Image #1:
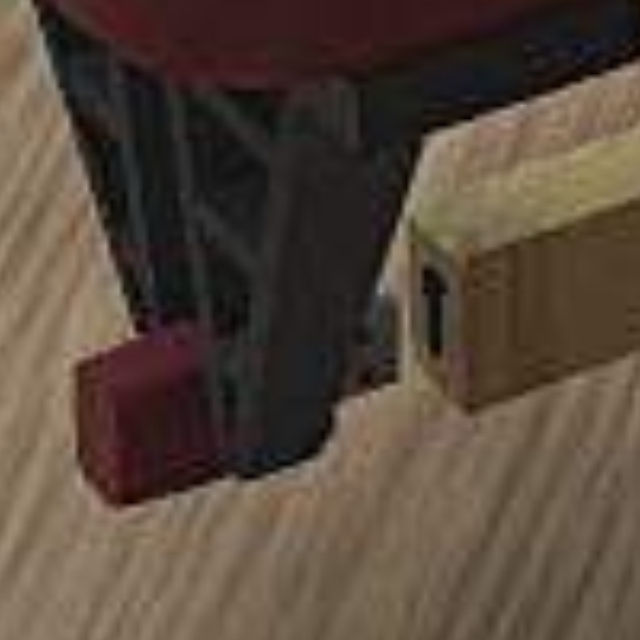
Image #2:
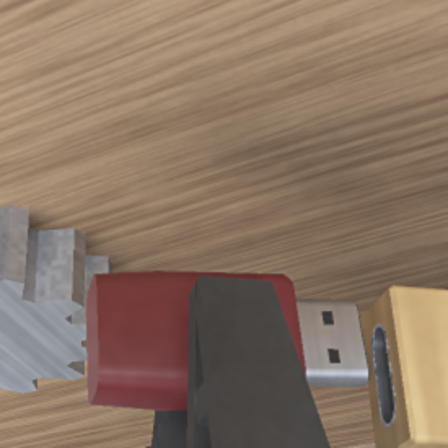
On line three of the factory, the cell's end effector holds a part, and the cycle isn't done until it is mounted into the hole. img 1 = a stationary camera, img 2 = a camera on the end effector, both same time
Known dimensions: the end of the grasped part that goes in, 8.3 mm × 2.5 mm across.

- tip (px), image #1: [392, 335]
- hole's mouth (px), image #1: [435, 313]
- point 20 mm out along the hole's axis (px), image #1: [203, 397]
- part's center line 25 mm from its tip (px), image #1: [103, 433]
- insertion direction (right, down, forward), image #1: [0.88, -0.26, 0.41]
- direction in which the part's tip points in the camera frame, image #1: [0.87, -0.22, 0.44]
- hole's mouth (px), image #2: [383, 374]
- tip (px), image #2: [360, 342]
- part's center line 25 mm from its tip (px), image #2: [99, 338]
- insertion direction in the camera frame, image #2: [0.98, 0.12, 0.16]
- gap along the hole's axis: 2.7 mm
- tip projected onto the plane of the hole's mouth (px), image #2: [387, 344]
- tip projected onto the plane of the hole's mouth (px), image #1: [424, 324]
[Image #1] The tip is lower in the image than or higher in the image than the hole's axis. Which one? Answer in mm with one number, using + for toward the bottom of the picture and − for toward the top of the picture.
0.5
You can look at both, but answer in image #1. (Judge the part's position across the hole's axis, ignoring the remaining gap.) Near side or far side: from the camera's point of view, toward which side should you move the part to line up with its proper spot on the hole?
Near side
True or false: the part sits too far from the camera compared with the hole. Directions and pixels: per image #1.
True
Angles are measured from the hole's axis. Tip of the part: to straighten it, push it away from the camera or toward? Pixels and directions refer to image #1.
Toward
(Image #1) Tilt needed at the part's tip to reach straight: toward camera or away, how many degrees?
Toward, 3°
